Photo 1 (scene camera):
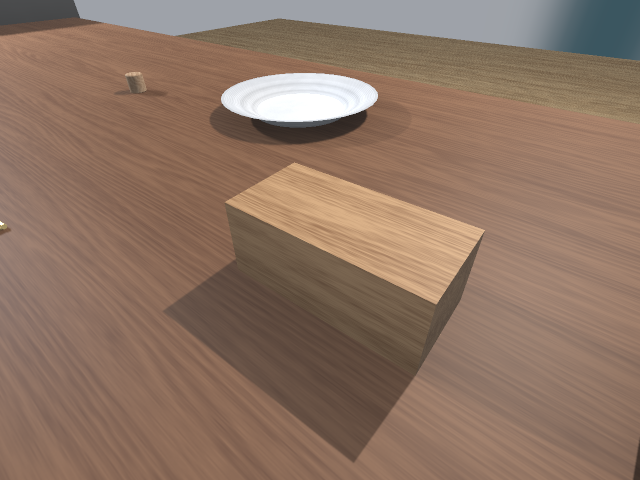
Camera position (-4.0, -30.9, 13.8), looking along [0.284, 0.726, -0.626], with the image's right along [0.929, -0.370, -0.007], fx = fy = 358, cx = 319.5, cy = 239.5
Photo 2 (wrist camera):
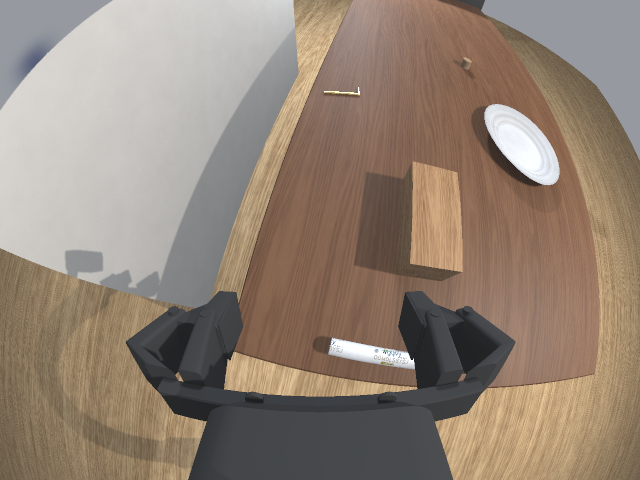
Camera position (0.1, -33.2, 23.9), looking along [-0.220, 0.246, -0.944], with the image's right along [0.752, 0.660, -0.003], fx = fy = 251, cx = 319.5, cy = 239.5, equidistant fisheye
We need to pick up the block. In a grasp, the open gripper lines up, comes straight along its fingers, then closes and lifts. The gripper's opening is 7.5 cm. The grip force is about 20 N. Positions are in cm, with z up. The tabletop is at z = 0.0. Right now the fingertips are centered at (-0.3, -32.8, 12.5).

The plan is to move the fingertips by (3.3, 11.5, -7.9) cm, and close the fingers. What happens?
It's held firmly, and lifts cleanly.
